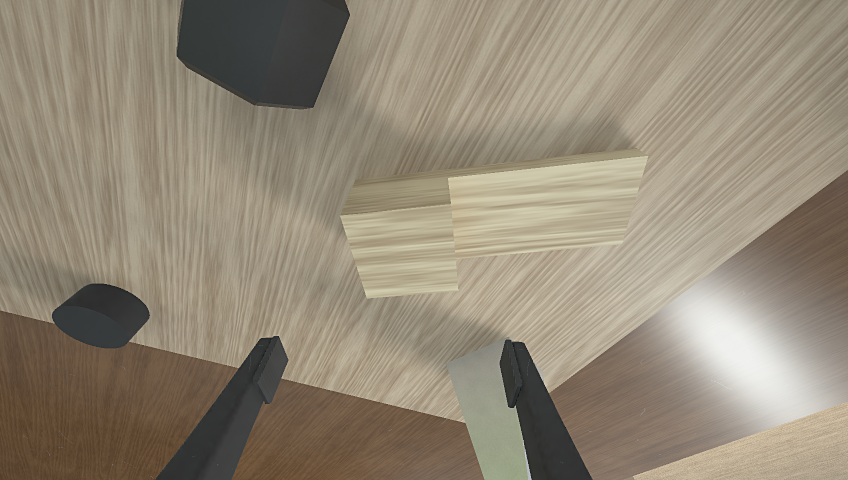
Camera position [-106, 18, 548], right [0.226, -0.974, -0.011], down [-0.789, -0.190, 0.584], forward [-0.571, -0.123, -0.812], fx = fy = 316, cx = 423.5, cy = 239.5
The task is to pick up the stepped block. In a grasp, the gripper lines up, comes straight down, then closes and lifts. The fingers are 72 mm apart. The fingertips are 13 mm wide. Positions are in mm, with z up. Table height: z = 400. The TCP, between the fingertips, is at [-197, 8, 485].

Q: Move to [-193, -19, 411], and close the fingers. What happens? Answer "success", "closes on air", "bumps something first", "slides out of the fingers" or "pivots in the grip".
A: bumps something first

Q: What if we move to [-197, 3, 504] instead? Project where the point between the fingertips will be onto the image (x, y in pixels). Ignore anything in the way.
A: [404, 412]

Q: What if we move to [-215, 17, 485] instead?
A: [361, 375]
